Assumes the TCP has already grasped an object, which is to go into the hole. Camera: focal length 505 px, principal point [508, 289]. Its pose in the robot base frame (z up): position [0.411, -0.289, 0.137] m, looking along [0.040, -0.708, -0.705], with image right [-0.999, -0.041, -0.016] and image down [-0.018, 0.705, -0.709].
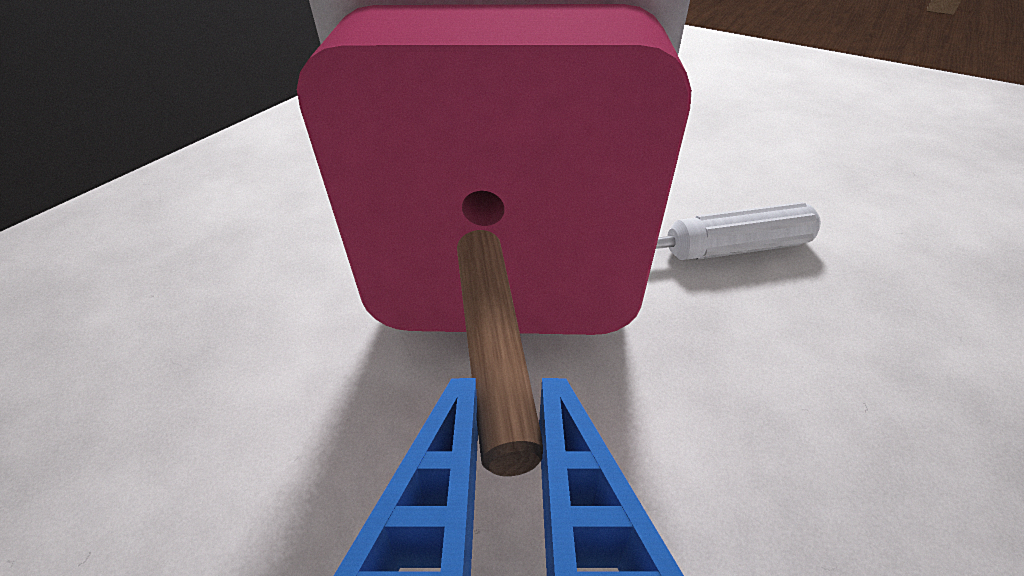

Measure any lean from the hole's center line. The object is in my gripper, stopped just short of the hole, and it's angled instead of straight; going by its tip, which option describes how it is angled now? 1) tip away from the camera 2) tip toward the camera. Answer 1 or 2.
1
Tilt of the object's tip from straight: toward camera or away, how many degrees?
Away, 2°
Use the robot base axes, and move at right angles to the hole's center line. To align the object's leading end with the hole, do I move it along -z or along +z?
-z
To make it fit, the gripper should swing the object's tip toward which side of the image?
Right
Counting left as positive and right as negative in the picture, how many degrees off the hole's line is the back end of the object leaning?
-10°
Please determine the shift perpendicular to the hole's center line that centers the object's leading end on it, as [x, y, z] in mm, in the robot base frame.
[0.5, 0.0, -3.1]
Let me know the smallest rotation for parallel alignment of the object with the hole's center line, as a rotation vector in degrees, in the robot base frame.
[-1, 0, -11]
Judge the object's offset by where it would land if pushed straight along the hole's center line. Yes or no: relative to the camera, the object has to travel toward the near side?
No
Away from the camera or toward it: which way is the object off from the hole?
toward
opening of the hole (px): [483, 208]
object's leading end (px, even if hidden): [478, 244]
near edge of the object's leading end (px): [480, 230]
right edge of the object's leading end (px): [495, 245]
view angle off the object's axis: 39 degrees
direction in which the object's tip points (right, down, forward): [-0.15, -0.69, 0.71]
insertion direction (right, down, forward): [0.04, -0.70, 0.71]
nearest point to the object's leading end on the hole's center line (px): [477, 255]
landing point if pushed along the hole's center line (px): [484, 197]
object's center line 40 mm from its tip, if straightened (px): [456, 410]
